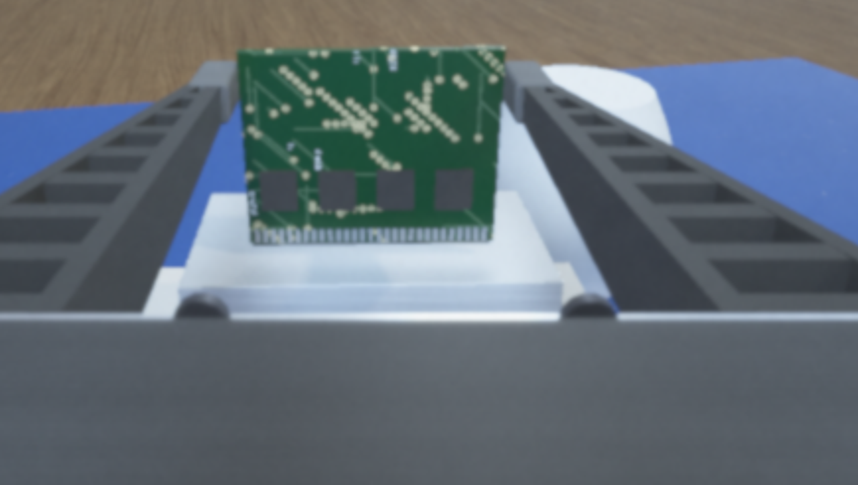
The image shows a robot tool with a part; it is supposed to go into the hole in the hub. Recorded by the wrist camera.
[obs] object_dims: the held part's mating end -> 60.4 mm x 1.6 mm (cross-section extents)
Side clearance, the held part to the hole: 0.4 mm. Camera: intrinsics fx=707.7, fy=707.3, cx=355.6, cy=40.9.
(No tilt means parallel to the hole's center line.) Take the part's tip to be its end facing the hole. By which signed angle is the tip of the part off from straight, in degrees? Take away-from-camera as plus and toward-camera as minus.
+4.6°

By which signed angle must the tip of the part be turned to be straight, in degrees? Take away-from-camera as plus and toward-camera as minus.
-4.6°

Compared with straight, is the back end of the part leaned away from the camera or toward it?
Toward the camera

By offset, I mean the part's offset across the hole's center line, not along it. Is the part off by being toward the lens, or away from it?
Toward the lens, 6.1 mm.
